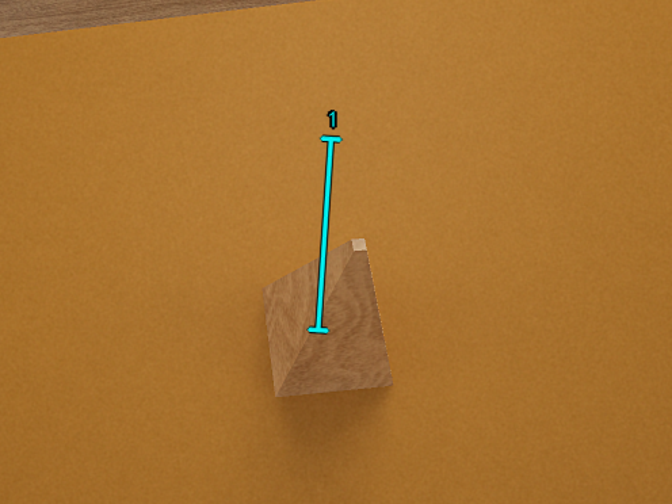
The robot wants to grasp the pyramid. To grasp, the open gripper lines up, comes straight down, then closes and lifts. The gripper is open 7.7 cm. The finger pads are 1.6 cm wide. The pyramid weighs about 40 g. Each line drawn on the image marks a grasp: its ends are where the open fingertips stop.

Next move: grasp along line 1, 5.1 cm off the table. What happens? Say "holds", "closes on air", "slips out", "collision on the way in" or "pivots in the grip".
holds
